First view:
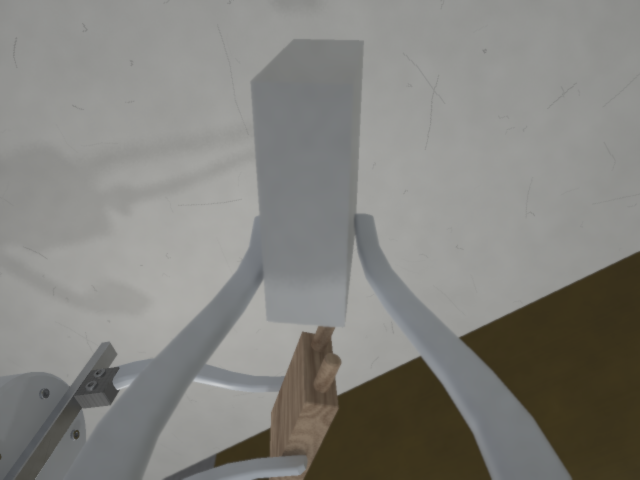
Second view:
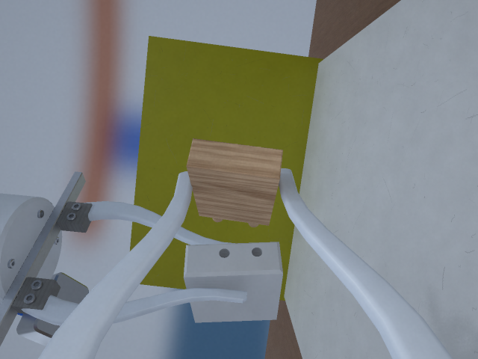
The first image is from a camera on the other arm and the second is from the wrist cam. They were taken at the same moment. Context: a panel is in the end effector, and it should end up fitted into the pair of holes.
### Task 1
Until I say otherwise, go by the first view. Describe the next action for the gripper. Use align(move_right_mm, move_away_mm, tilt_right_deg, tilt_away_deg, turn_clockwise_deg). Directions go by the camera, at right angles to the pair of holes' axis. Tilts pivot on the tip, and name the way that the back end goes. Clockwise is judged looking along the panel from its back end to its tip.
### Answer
align(-1.4, 2.2, 17, -2, -10)
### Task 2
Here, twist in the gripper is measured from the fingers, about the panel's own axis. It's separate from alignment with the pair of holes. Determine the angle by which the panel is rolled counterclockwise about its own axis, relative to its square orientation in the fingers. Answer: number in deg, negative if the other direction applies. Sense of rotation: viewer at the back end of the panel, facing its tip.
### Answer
-10
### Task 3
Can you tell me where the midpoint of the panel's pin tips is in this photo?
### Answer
(331, 338)
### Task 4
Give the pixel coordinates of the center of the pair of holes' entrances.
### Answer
(328, 264)
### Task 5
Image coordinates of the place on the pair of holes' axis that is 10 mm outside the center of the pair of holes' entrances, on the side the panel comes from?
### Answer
(328, 290)
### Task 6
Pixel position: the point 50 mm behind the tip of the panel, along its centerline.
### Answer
(293, 426)
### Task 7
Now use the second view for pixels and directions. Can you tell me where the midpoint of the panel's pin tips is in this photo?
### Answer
(235, 219)
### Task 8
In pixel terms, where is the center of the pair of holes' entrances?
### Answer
(240, 252)
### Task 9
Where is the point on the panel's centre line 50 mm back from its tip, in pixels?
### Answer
(235, 176)
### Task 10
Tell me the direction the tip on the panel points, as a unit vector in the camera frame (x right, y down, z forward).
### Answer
[0.00, 0.44, 0.90]
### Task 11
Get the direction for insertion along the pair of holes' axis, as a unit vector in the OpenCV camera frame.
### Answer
[0.02, 0.68, 0.73]
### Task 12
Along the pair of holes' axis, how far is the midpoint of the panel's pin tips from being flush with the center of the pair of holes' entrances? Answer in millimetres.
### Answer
28.7 mm
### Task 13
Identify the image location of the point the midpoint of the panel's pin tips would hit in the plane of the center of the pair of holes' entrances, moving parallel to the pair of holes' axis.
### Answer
(236, 250)
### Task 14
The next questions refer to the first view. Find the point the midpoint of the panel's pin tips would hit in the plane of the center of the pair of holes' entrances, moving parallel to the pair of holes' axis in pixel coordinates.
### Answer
(332, 268)
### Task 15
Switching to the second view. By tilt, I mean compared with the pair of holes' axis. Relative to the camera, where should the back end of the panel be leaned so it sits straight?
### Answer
Away from the camera
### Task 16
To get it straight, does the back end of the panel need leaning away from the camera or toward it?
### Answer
Away from the camera
